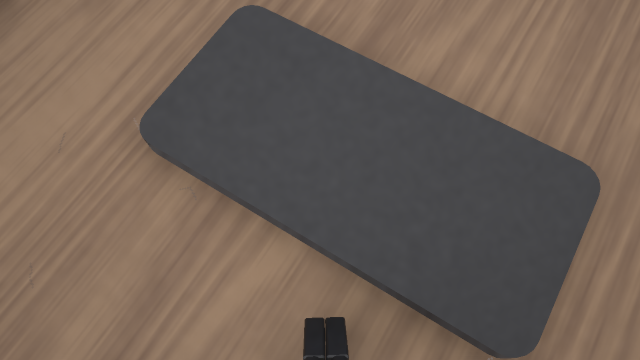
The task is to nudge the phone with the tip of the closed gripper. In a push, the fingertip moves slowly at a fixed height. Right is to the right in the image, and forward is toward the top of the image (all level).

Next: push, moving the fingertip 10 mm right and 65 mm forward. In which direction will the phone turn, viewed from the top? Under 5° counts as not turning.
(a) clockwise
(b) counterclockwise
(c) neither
c

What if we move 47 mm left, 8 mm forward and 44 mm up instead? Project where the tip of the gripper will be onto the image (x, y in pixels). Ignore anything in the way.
[138, 294]
